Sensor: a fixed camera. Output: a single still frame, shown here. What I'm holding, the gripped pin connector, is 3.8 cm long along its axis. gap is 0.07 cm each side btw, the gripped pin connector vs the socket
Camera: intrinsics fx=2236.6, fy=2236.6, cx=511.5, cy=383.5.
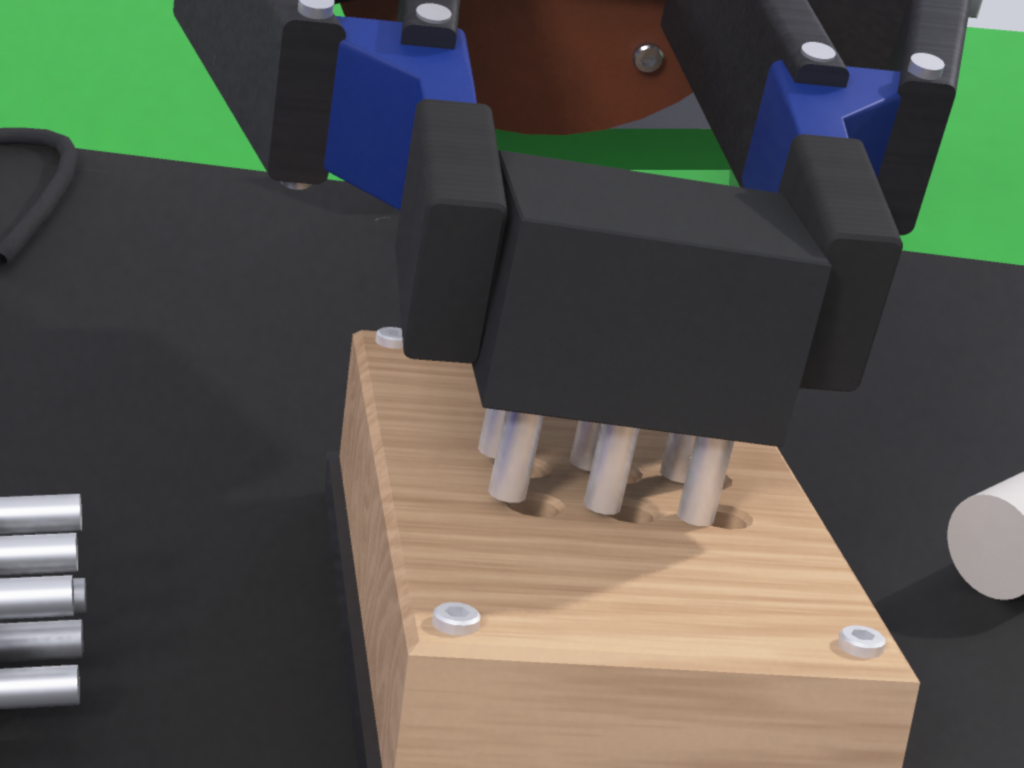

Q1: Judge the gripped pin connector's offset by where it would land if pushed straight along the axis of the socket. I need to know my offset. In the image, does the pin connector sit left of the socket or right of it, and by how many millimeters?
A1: Left of it, 3.5 mm
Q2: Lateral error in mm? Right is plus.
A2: -3.5 mm
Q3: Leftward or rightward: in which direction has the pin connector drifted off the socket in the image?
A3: Leftward
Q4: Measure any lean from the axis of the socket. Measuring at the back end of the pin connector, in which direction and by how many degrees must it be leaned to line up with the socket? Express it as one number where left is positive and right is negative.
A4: +4°
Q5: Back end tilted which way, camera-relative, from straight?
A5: Toward the camera.
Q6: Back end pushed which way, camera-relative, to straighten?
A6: Away from the camera.
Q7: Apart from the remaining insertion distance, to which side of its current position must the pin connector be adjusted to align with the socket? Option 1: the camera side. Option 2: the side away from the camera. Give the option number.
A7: 2
